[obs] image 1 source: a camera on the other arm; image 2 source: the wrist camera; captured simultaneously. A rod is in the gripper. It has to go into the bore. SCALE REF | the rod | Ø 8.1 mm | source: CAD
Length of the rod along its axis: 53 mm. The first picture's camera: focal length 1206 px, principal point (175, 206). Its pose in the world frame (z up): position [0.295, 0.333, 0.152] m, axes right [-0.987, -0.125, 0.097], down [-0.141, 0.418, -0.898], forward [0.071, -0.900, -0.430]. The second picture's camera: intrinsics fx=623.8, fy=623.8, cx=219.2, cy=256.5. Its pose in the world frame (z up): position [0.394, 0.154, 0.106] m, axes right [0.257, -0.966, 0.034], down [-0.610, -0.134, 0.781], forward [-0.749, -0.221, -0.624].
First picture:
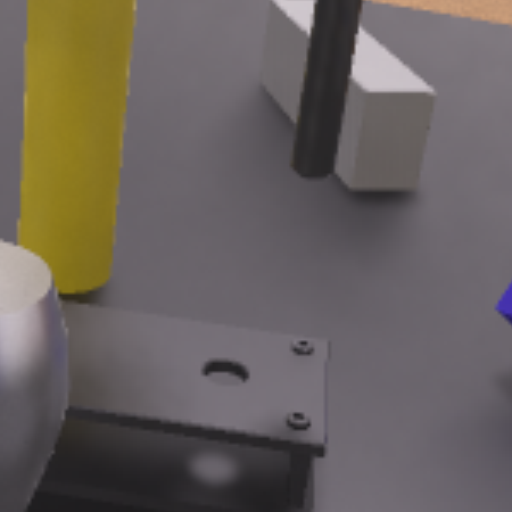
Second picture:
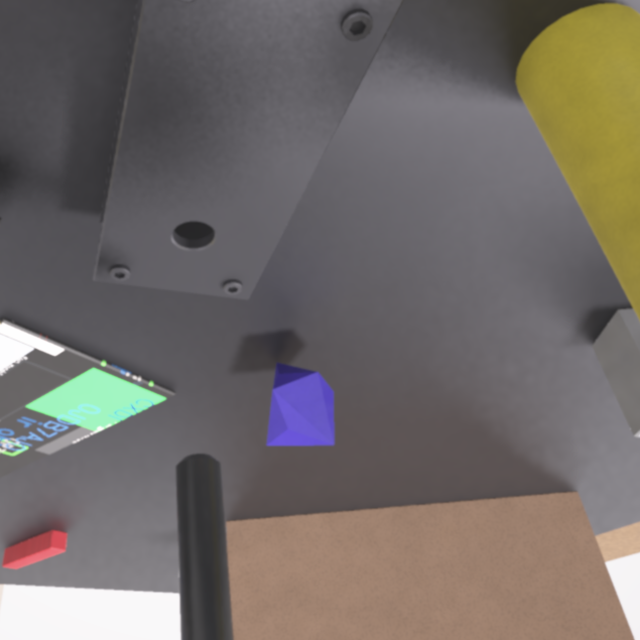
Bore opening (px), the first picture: (225, 372)
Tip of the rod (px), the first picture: (311, 174)
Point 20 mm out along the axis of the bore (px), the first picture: (237, 283)
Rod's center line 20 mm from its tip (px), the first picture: (328, 69)
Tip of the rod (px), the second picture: (198, 459)
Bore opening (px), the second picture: (193, 236)
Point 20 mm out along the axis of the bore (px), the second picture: (194, 316)
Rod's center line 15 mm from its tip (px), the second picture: (202, 548)
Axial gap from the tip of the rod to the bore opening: 43 mm
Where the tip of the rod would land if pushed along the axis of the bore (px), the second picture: (195, 268)
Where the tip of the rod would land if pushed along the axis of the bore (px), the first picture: (279, 372)

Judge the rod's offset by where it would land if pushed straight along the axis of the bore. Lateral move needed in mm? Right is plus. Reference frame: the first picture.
-11 mm

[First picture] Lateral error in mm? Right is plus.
11 mm

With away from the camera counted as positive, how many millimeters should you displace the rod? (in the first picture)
-3 mm

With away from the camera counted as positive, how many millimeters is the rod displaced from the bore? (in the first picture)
3 mm

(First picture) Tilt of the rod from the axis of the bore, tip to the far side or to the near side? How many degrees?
2° to the near side

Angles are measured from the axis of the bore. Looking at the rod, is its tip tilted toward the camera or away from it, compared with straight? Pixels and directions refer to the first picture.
toward
